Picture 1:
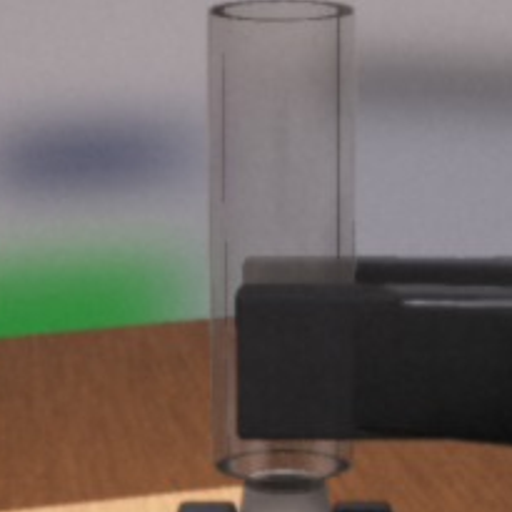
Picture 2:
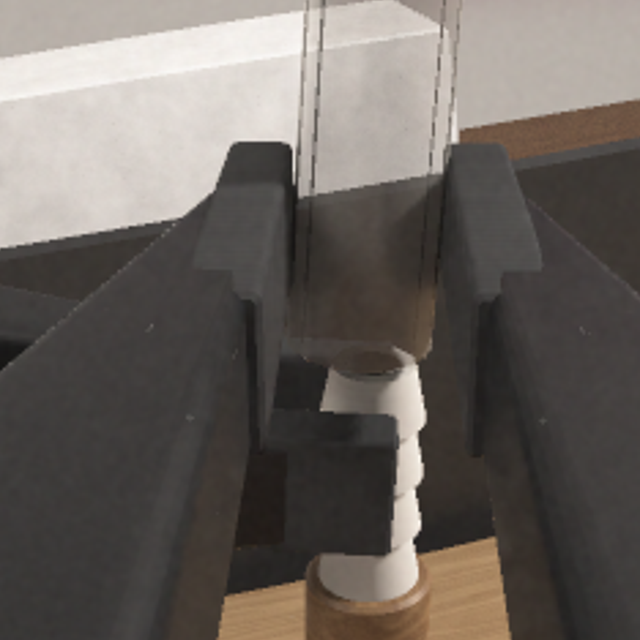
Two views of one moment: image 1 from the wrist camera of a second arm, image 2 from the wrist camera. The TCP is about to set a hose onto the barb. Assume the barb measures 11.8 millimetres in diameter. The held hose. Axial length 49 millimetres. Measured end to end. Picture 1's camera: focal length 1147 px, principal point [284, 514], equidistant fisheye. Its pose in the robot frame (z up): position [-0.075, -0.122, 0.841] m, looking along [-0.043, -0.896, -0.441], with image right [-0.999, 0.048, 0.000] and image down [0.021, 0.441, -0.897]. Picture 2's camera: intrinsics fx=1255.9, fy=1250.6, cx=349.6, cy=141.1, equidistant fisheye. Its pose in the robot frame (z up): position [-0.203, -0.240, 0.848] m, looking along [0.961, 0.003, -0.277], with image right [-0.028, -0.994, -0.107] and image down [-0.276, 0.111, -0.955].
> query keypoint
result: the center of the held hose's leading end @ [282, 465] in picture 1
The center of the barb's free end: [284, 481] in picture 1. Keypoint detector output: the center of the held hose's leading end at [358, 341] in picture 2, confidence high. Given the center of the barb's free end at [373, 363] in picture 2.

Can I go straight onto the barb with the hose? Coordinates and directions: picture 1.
Not yet. Tilt the hose's tail end 3° to the near side, pivoting on its leading end. Move the hose 1.7 mm to the far side. Then slide it straight on.
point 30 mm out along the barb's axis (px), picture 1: [285, 210]
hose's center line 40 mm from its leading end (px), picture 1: [281, 94]
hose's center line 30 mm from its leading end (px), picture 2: [378, 70]
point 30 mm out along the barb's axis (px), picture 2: [379, 94]
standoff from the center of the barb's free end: 2.4 mm
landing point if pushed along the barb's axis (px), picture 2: [358, 362]
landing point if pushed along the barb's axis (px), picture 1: [282, 486]
